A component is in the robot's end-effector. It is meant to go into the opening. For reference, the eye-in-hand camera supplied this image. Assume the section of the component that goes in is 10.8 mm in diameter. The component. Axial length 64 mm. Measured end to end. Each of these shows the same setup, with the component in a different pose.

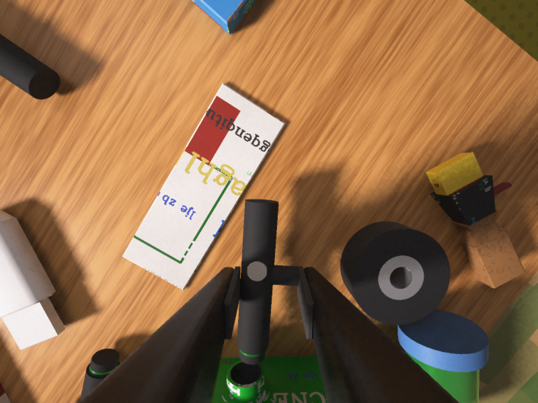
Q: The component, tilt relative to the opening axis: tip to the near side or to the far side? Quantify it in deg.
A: 0.2° to the near side
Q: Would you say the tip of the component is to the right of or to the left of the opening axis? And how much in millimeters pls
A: 2.5 mm right
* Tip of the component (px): [251, 355]
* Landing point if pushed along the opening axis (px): [252, 365]
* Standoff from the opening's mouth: 4.2 mm

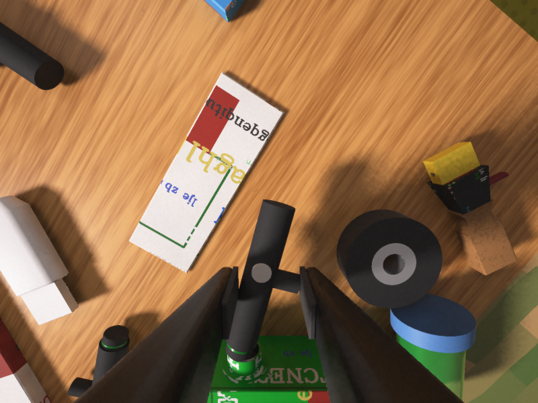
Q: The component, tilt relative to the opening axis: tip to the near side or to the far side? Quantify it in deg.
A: 0.2° to the near side
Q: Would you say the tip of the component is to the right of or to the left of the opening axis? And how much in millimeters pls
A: 2.8 mm left
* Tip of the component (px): [238, 351]
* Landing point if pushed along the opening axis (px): [238, 355]
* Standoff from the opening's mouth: 1.5 mm

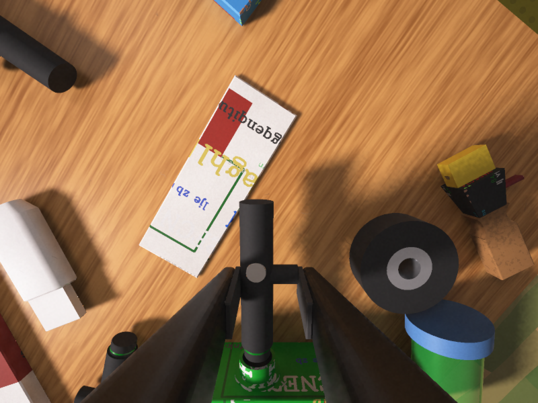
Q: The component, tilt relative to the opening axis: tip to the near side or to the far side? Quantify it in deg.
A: 0.0°
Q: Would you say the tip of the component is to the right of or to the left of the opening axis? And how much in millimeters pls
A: 0.0 mm
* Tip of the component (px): [257, 353]
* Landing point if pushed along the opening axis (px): [257, 356]
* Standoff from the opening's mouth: 1.2 mm

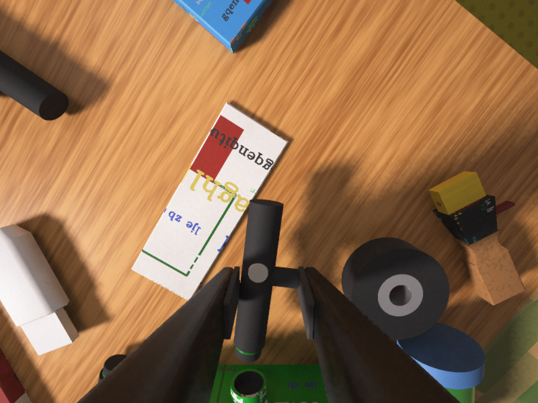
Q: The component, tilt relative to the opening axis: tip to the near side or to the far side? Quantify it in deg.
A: 0.7° to the far side
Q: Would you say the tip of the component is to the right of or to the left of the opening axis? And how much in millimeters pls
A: 0.2 mm left
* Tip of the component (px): [247, 353]
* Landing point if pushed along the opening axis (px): [248, 379]
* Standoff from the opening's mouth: 12.4 mm

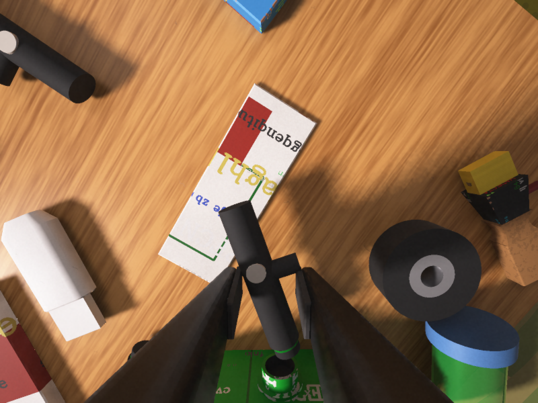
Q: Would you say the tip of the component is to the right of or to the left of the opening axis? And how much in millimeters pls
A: 3.4 mm right
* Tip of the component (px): [288, 350]
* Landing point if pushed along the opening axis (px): [288, 363]
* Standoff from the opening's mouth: 6.5 mm

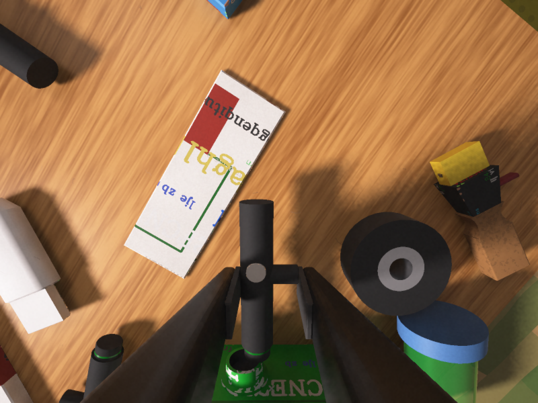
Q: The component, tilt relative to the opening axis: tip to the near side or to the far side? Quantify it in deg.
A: 0.0°
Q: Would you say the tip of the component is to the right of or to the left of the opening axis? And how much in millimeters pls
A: 5.2 mm right
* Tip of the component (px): [257, 353]
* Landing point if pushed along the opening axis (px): [257, 353]
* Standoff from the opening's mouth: 0.2 mm

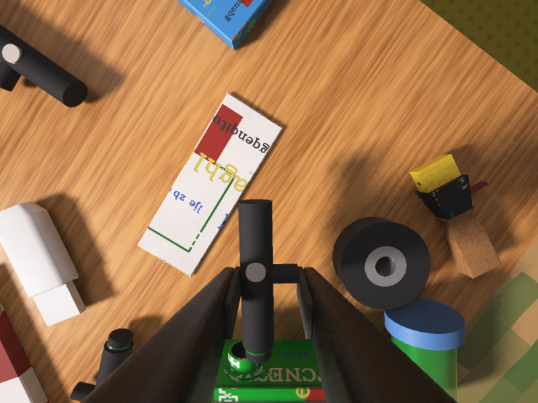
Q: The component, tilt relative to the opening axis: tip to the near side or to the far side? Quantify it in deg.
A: 2.7° to the far side
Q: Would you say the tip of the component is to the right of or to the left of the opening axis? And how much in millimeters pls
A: 5.7 mm right
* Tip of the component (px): [258, 354]
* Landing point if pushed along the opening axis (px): [258, 361]
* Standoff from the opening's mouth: 3.2 mm

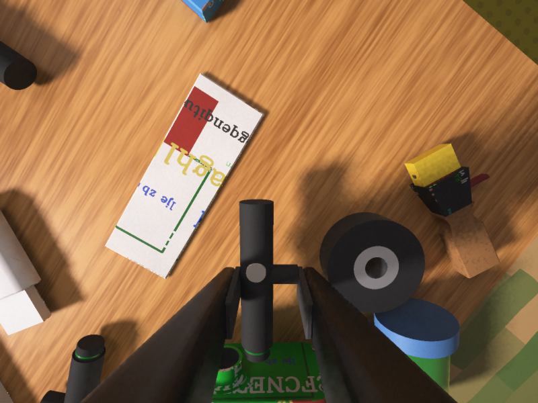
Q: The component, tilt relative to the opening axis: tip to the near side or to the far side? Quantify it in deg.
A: 0.1° to the far side
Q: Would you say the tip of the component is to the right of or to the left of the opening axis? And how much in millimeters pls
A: 13.6 mm right
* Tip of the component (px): [257, 353]
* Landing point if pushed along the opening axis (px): [257, 355]
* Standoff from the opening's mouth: 0.8 mm
